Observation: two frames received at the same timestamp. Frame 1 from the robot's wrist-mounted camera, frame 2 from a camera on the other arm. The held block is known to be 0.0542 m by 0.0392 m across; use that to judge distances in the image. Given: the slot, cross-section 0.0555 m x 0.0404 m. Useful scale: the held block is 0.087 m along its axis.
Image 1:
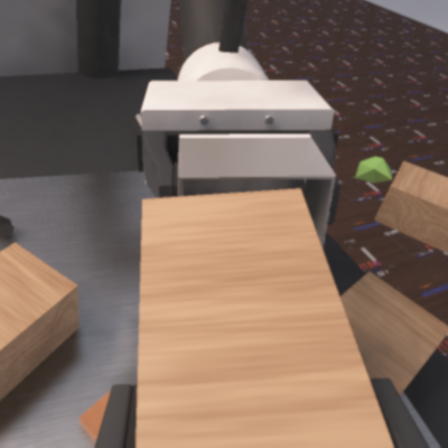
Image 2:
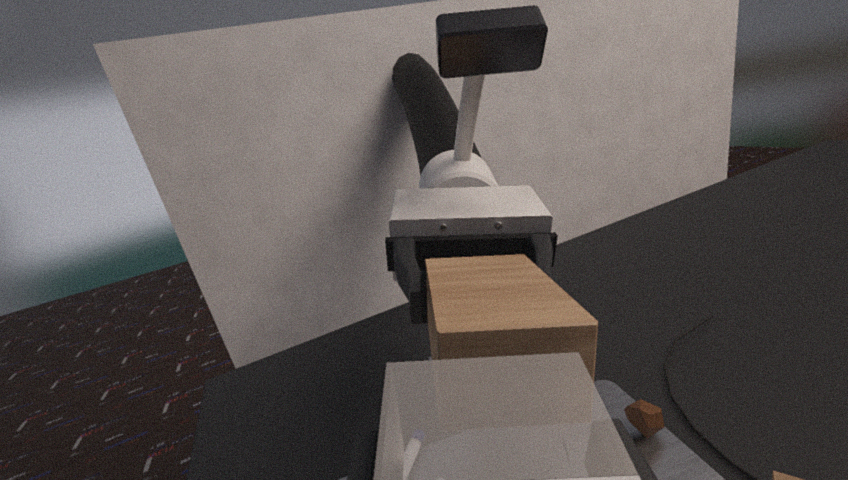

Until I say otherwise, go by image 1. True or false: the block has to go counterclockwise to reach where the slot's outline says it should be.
False.

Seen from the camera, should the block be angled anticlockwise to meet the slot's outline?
No

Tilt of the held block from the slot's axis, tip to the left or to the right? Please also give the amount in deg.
Left, 0.5°

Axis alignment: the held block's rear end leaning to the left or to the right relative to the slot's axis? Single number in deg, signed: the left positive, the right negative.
-0.5

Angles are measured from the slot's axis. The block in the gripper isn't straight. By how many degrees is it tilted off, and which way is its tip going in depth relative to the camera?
14.9°, tip toward the camera

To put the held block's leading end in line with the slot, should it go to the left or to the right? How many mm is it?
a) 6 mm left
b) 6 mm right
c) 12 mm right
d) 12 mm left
c

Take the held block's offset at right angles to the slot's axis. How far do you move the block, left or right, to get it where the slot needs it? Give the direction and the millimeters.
12 mm right

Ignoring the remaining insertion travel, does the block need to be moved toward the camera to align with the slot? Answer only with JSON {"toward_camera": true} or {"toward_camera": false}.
{"toward_camera": false}

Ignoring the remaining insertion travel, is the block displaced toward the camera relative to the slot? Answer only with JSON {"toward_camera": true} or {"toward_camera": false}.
{"toward_camera": true}
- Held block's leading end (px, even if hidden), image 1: (220, 229)
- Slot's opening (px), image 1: (252, 225)
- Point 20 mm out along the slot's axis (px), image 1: (260, 257)
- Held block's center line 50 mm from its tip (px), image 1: (240, 361)
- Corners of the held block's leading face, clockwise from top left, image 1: (145, 199), (297, 188), (285, 256), (154, 265)
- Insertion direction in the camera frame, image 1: [0.01, -0.47, 0.88]
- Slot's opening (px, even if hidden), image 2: (481, 405)
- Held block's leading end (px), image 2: (517, 379)
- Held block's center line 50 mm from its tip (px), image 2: (488, 317)
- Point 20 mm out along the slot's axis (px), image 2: (474, 360)
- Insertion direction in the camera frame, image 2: [0.00, 0.47, -0.88]
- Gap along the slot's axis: 7 mm
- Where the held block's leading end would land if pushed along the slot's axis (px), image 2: (522, 397)
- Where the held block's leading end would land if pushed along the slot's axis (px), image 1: (219, 219)

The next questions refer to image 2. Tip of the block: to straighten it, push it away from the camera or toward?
Away
